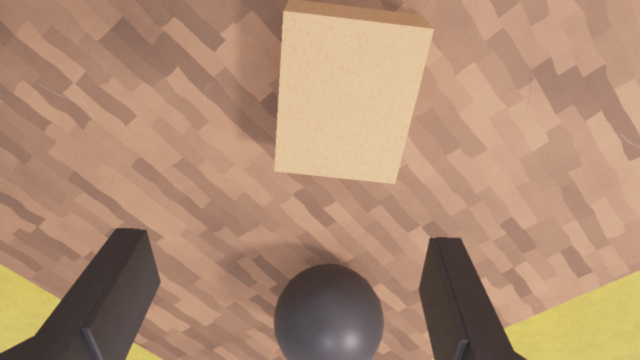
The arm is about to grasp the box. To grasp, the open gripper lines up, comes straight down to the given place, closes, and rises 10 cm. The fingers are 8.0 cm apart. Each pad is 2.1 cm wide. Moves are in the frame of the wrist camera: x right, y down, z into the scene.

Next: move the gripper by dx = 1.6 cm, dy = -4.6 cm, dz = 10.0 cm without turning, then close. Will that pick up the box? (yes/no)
yes
